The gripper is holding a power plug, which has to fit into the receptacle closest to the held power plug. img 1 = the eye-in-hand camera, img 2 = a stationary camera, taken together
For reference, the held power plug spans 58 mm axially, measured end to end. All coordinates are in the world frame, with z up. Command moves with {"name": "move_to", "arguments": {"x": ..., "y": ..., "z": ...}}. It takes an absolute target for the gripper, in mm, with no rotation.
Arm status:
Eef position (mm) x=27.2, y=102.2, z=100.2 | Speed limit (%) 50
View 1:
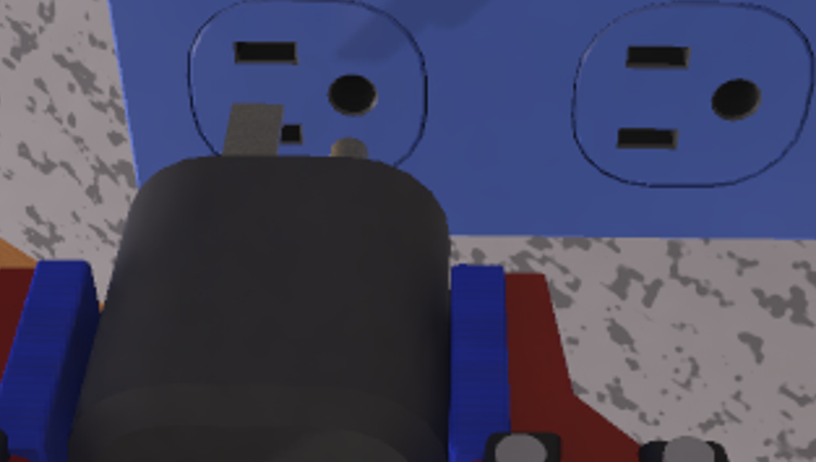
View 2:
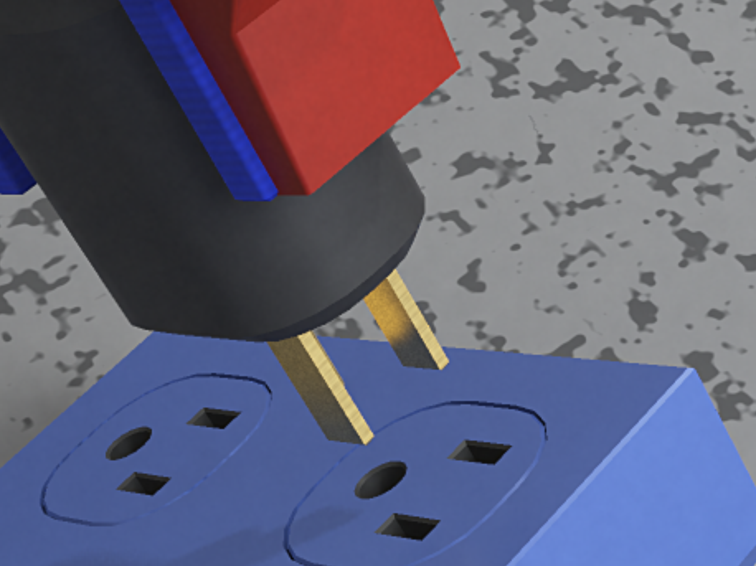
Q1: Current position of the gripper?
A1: x=27.2, y=102.2, z=100.2
